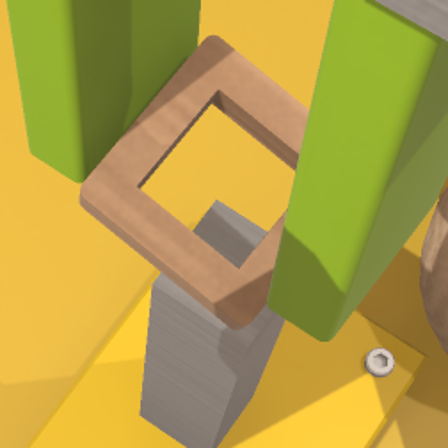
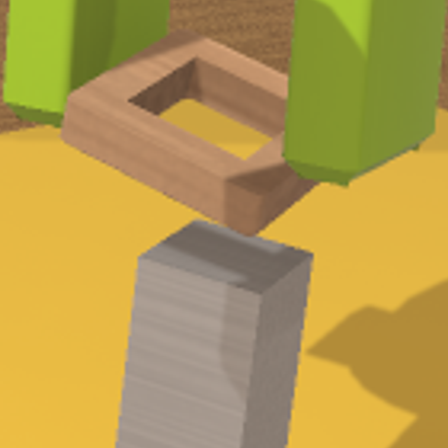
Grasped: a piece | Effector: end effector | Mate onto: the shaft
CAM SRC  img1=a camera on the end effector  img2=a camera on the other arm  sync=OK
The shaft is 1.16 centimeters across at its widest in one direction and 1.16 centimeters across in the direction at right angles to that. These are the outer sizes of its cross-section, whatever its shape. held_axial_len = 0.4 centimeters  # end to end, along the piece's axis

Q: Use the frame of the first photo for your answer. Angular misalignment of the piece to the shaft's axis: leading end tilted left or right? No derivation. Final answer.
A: Left
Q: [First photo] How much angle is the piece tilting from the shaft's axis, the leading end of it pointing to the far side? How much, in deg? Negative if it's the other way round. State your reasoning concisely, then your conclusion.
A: Leading end at (221, 189)
10 mm back along its center line: (238, 162)
If it were straight, that would be at (231, 139)
The difference has a component of 19.6 px to the near side
At about 10.15 px/mm, that's 19.6 / 10.15 = 1.9 mm
Its rear end leans asin(1.9 / 10) = 11° that way, so its leading end points to the far side
Final answer: +11
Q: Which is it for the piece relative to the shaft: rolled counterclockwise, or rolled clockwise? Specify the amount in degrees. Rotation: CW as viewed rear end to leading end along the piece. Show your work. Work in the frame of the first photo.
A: Across its leading end, its midline runs from (140, 124) to (302, 255)
Matched to the shaft, that would run from (137, 128) to (305, 250)
So it's rolled about 3° clockwise
Final answer: Clockwise, 3°
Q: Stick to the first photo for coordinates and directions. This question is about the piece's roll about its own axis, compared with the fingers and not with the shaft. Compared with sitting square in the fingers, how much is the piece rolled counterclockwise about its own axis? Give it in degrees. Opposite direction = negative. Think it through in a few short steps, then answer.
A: Across its leading end, its midline runs from (140, 124) to (302, 255)
Square in the fingers, that would run from (137, 128) to (305, 251)
So it's rolled about 3° clockwise
Final answer: -3
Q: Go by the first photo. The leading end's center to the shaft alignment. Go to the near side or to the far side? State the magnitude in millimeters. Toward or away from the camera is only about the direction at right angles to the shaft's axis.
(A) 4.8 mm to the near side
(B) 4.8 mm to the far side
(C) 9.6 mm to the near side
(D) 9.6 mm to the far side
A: A
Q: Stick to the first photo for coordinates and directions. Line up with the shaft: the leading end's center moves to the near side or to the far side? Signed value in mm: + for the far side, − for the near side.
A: -4.8
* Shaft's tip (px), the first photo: (231, 271)
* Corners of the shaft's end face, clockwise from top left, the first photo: (216, 199), (311, 259), (248, 347), (152, 284)
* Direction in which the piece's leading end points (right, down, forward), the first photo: [-0.07, 0.09, 0.99]
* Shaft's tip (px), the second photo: (227, 254)
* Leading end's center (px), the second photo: (209, 147)
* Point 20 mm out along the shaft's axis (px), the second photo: (255, 35)
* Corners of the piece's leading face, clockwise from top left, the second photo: (54, 139), (173, 65), (357, 154), (251, 241)
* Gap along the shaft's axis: 7.8 mm
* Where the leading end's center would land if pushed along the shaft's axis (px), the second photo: (198, 229)
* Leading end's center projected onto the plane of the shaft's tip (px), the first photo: (214, 223)
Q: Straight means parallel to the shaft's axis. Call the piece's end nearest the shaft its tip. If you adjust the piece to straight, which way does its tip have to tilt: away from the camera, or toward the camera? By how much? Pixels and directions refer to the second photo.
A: Toward the camera, 11 degrees
